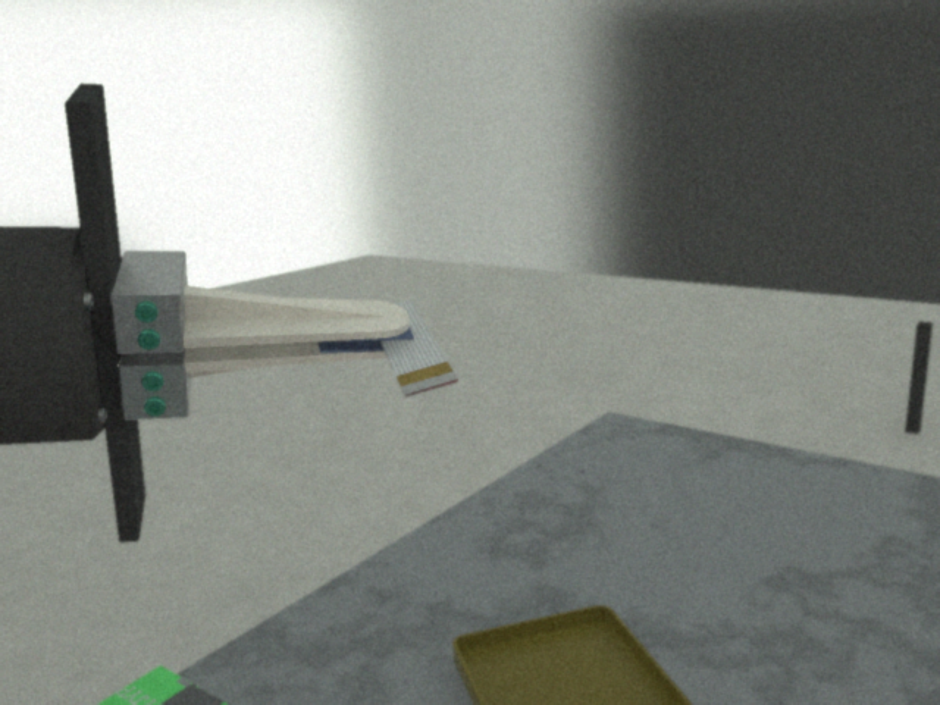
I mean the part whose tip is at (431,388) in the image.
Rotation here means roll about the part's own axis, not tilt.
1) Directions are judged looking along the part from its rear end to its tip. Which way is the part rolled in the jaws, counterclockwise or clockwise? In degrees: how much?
14 degrees clockwise
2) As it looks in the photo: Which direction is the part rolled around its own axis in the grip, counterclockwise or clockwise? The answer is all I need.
Counterclockwise
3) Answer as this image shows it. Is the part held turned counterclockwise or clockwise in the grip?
Counterclockwise
